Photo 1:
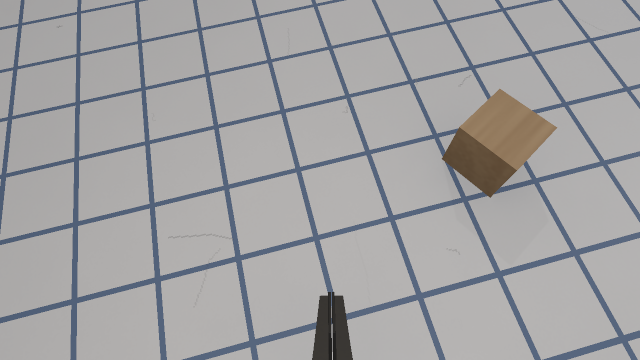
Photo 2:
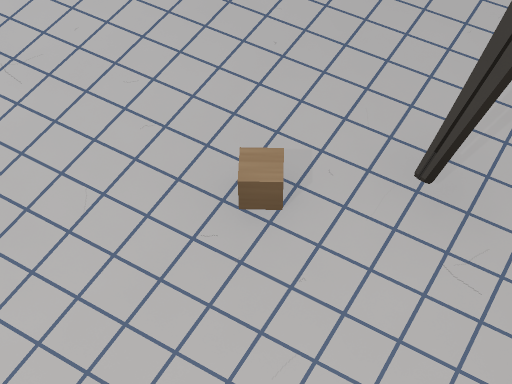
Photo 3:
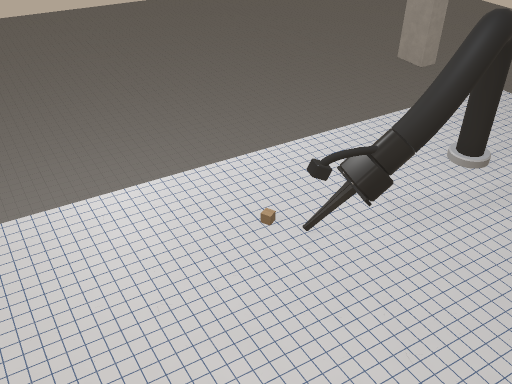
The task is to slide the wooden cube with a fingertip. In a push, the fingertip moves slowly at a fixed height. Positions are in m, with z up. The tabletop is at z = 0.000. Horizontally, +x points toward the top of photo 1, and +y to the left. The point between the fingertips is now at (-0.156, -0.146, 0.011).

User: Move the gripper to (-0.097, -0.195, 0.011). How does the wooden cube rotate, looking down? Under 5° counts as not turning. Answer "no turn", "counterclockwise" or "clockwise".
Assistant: clockwise

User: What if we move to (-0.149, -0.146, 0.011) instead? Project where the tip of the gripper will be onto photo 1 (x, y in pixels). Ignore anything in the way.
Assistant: (331, 285)
